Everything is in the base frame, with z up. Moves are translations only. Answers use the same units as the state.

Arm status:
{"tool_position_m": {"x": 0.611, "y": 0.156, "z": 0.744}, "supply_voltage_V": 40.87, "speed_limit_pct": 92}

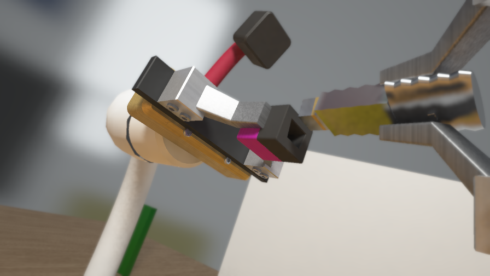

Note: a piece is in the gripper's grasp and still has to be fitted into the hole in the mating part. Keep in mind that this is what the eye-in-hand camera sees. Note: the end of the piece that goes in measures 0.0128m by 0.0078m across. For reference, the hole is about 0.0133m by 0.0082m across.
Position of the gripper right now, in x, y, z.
{"x": 0.611, "y": 0.156, "z": 0.744}
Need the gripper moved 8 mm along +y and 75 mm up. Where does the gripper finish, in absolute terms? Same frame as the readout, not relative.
{"x": 0.611, "y": 0.164, "z": 0.819}
